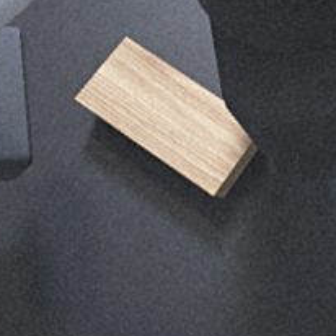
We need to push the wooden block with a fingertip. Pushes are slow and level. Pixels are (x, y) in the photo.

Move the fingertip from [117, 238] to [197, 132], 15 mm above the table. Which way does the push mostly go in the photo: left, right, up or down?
up

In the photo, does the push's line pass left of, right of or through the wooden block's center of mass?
Right of it

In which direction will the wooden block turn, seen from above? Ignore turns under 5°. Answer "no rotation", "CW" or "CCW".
CCW
